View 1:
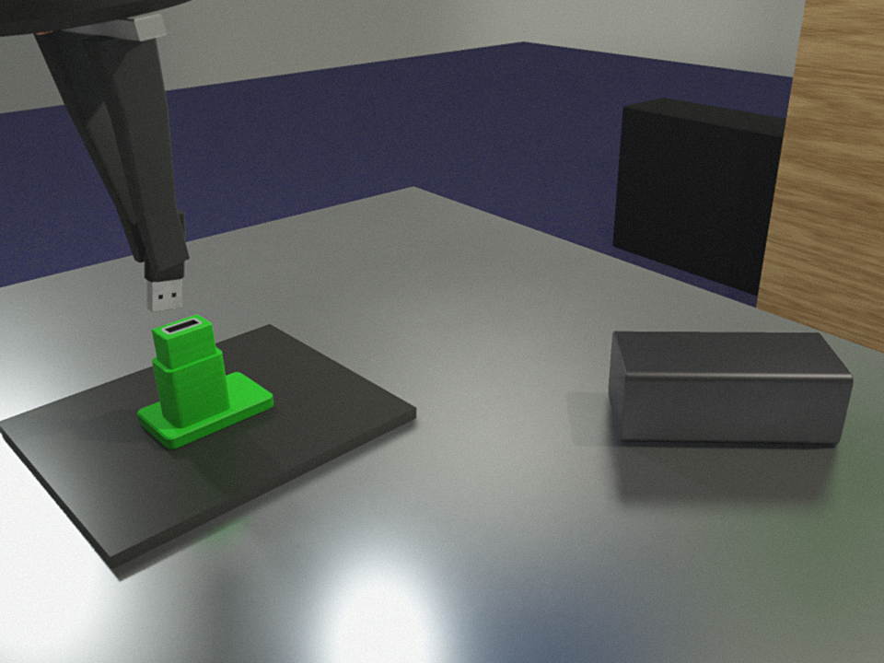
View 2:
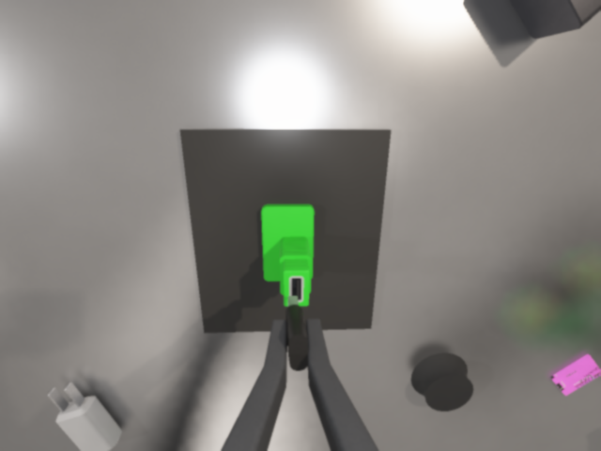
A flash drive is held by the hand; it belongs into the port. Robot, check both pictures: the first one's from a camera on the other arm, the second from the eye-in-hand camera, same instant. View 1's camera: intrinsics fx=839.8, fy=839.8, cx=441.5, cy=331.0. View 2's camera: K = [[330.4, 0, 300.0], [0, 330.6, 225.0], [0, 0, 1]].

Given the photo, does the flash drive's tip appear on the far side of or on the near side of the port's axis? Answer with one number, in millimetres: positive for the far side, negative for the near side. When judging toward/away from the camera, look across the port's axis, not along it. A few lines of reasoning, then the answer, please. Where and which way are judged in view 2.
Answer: View 2: tip at (292, 307), port at (296, 289)
View 1: tip at (164, 308), port at (181, 326)
Let g be the gap along the axis, d the offset away from view 2's camera, and s the offset to the right in view 2
s ≈ -2.2 mm
In view 2 it looks 8.3 mm out along the axis: 0.53 g + 0.85 d + 0.01 s = 8.3
In view 1 it looks 7.7 mm out along the axis: 0.91 g - 0.18 d - 0.37 s = 7.7
Solving: g = 8.5 mm, d = 4.5 mm
Answer: 4.5
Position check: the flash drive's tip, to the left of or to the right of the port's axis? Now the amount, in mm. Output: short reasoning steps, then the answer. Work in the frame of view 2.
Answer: Tip at (292, 307), port at (296, 289)
Gap along the axis ≈ 8.4 mm
Pushed straight in, it lands at (292, 297)
Its miss has a component of 4.6 px left
Scale that way ≈ 2.05 px/mm
Offset = 4.6 / 2.05 = 2.2 mm
Answer: left, 2.2 mm
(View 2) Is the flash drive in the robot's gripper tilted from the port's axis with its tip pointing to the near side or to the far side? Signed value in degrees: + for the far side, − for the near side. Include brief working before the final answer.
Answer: If it were straight, the flash drive would be seen about 35° from end-on
It's seen about 25° from end-on
Its tail end leans 35 - 25 = 10° to the near side, so its tip points to the far side
Answer: 10
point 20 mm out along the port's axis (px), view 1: (173, 277)
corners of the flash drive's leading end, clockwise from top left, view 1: (146, 308), (176, 304), (182, 307), (152, 312)
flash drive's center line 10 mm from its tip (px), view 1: (164, 283)
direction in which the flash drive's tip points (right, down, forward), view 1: [-0.13, 0.93, 0.36]
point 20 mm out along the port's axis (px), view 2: (298, 314)
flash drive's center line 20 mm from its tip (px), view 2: (295, 329)
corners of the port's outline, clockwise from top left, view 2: (291, 278), (301, 278), (301, 300), (291, 300)
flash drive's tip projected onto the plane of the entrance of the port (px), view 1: (168, 328)
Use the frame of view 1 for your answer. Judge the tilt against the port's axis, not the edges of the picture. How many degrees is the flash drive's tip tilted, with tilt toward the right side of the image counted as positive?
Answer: -10°
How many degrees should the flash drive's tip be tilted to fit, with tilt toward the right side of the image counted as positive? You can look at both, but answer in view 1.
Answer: 10°
